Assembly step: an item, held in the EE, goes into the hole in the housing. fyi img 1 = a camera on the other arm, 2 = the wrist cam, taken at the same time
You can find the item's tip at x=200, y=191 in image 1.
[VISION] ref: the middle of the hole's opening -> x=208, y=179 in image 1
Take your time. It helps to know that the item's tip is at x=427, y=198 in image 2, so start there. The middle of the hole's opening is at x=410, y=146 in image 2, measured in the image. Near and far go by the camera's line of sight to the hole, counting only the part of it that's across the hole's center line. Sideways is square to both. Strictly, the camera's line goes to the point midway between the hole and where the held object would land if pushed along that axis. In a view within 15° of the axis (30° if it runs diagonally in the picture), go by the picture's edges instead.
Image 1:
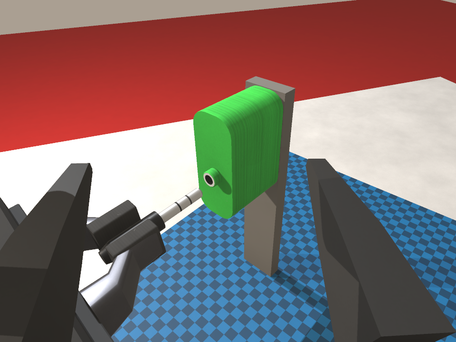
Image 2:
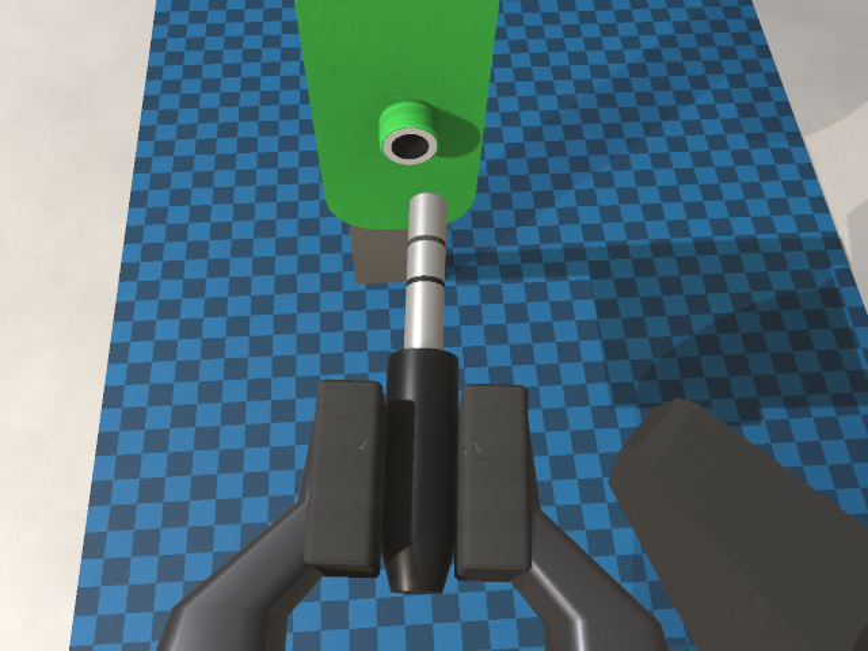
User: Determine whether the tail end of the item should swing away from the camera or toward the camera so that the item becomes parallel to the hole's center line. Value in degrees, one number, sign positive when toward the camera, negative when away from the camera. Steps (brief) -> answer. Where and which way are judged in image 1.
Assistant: Tip at x=200, y=191
50 mm back along its center line: x=128, y=240
If it were straight, that would be at x=129, y=237
The difference has a component of 3.4 px away from the camera
At about 0.58 px/mm, that's 3.4 / 0.58 = 5.9 mm
Its tail end leans asin(5.9 / 50) = 7° that way, so its tip points toward the camera
Answer: 7
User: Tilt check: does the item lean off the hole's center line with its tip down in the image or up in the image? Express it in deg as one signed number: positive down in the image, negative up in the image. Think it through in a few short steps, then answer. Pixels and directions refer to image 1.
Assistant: Tip at x=200, y=191
50 mm back along its center line: x=128, y=240
If it were straight, that would be at x=129, y=237
The difference has a component of 1.7 px down in the image
At about 1.91 px/mm, that's 1.7 / 1.91 = 0.9 mm
Its tail end leans asin(0.9 / 50) = 1° that way, so its tip points up in the image
Answer: -1
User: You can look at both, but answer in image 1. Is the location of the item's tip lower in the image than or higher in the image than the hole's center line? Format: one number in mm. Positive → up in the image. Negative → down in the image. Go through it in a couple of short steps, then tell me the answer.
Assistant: Tip at x=200, y=191, hole at x=208, y=179
Gap along the axis ≈ 10.2 mm
Pushed straight in, it lands at x=212, y=183
Its miss has a component of 5.1 px down in the image
Scale that way ≈ 1.62 px/mm
Offset = 5.1 / 1.62 = 3.1 mm
Answer: -3.1
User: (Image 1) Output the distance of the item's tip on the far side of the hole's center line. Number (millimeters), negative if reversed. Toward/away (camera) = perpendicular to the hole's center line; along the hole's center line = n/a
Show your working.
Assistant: Image 1: tip at x=200, y=191, hole at x=208, y=179
Image 2: tip at x=427, y=198, hole at x=410, y=146
Let g be the gap along the axis, d the offset away from image 1's camera, and s the offset downward in image 1
s ≈ 3.2 mm
In image 1 it looks 8.2 mm out along the axis: 0.85 g + 0.53 d = 8.2
In image 2 it looks 2.7 mm across the axis (right is positive): -0.71 d + 0.7 s = 2.7
Solving: g = 10.1 mm, d = -0.6 mm
Answer: -0.6
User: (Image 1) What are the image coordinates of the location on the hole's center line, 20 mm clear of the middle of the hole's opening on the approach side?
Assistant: x=184, y=195
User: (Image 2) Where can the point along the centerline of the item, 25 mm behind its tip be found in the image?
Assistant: x=424, y=331
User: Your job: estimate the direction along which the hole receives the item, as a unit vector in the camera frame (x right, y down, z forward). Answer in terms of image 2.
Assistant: [-0.04, -0.89, 0.46]
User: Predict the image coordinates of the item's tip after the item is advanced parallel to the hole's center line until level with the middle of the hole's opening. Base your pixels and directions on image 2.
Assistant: x=425, y=152
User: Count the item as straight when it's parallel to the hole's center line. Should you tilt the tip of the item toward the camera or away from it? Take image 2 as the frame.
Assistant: away
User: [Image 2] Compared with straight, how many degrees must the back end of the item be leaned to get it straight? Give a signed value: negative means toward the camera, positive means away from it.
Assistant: -5°
